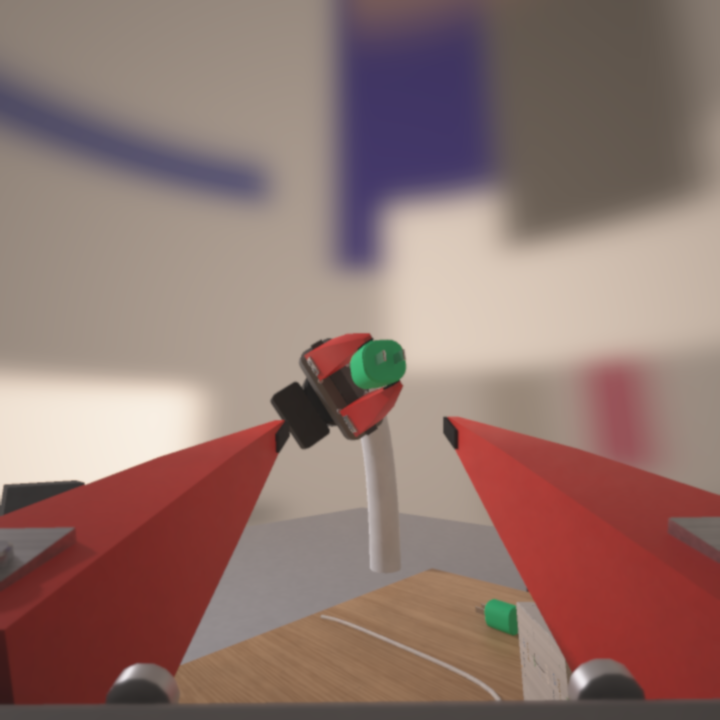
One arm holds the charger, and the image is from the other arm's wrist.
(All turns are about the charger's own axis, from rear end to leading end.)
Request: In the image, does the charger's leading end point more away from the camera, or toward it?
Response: Toward

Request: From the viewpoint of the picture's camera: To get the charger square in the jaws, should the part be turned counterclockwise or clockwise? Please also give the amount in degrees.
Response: 25.9° counterclockwise

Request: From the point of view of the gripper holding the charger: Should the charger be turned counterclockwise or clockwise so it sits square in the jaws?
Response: Clockwise

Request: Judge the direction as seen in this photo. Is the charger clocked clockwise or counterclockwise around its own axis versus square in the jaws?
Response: Clockwise
